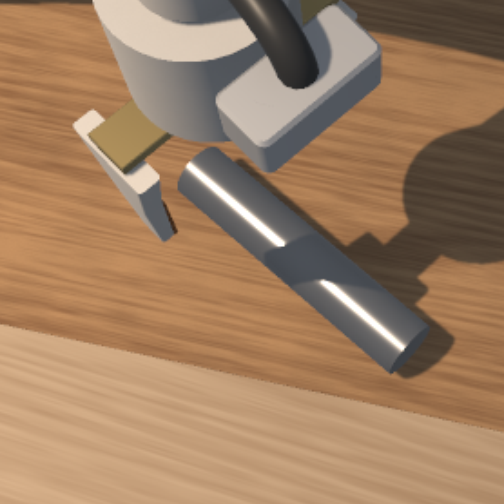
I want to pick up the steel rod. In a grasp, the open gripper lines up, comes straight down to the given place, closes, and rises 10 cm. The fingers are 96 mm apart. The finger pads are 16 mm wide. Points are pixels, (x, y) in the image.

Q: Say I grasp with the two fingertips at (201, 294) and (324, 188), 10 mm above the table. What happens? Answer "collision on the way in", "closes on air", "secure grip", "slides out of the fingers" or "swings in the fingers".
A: swings in the fingers
